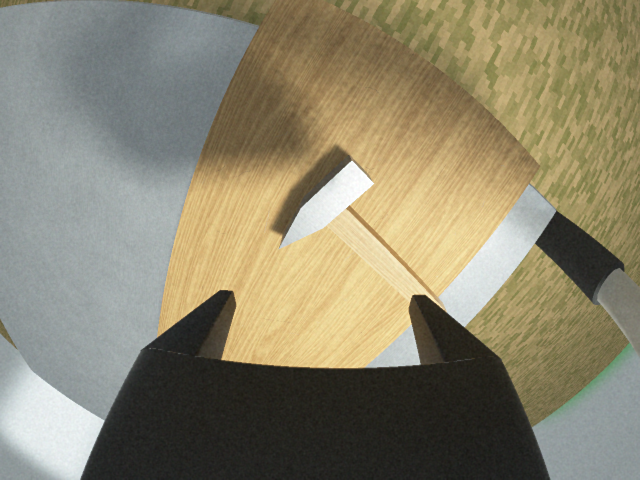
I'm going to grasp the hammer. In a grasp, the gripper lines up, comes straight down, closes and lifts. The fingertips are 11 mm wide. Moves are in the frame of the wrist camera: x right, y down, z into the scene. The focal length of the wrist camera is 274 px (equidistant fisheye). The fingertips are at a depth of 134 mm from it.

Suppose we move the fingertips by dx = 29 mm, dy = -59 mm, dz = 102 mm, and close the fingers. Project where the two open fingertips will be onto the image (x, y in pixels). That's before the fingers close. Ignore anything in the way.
[303, 207] and [404, 210]

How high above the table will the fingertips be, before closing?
10 mm

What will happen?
A finger hits the hammer on the way in.
